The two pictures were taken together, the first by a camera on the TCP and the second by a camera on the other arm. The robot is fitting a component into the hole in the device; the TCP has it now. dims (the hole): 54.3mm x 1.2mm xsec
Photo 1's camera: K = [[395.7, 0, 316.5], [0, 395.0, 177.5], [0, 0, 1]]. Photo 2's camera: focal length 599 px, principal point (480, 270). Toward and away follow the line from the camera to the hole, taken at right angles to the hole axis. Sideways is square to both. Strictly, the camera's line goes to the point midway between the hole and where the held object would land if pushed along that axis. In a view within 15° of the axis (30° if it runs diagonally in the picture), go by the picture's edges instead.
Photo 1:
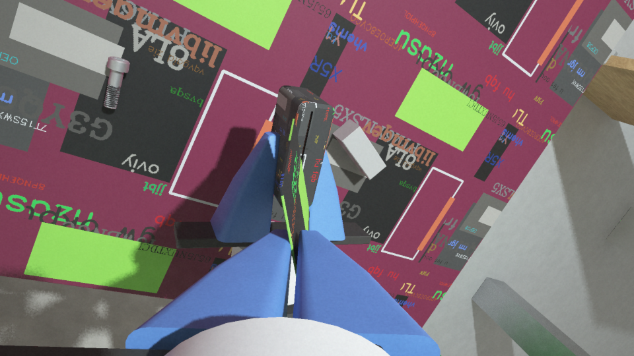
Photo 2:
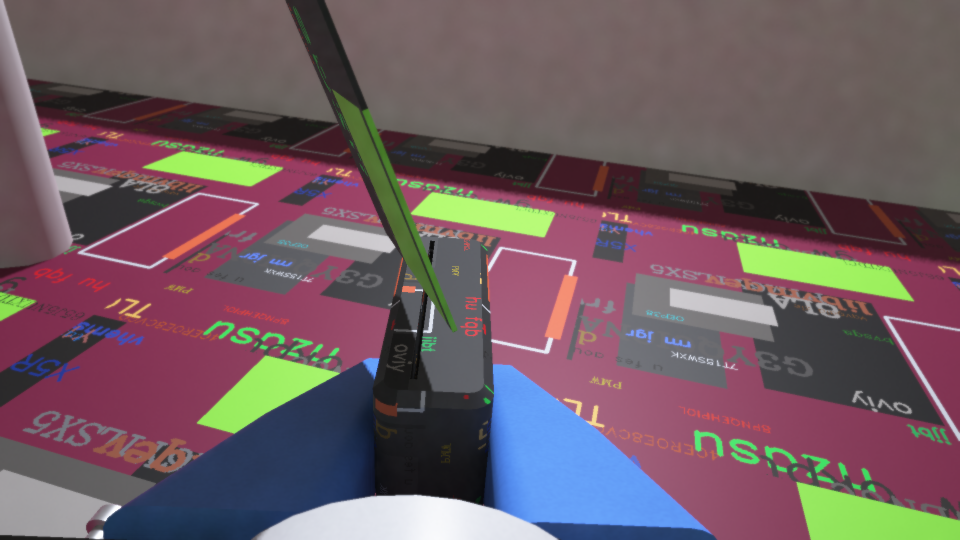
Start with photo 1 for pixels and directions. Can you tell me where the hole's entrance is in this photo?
(301, 159)
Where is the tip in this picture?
(301, 167)
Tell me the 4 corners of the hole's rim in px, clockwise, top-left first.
(310, 113), (312, 113), (293, 200), (291, 200)
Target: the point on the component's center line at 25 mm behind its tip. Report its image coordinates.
(300, 186)
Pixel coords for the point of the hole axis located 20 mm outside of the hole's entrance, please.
(314, 174)
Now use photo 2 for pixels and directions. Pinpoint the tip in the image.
(415, 272)
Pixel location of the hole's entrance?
(424, 296)
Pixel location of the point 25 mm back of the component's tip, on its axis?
(366, 158)
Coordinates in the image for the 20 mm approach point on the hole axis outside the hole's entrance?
(427, 208)
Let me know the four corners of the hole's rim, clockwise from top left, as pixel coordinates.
(429, 242), (434, 242), (417, 375), (410, 374)
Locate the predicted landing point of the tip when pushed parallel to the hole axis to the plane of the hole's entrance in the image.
(414, 301)
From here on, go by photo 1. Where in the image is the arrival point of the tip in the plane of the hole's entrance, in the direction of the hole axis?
(297, 162)
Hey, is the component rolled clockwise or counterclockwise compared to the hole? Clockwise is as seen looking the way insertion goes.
Counterclockwise
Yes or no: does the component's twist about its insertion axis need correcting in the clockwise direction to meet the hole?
Yes
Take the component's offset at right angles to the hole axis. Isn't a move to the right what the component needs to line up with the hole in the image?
Yes
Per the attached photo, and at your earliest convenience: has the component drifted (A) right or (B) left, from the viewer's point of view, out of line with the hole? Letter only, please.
B
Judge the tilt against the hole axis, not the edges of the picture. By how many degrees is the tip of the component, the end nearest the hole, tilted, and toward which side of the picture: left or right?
14° to the right
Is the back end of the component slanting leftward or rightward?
It slants leftward.
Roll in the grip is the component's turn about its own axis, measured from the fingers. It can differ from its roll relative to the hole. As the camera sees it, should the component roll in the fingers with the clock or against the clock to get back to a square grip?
with the clock
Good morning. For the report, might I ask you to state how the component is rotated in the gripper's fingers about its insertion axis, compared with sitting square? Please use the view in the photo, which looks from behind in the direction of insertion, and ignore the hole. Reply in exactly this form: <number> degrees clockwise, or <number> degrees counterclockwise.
10 degrees counterclockwise
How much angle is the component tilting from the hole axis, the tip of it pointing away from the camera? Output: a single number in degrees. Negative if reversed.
16
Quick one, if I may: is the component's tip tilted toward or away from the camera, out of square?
Away
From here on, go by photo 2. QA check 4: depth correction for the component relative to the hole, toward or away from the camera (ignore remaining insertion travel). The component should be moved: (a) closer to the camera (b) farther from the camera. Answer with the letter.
b
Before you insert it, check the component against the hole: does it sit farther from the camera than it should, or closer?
Closer
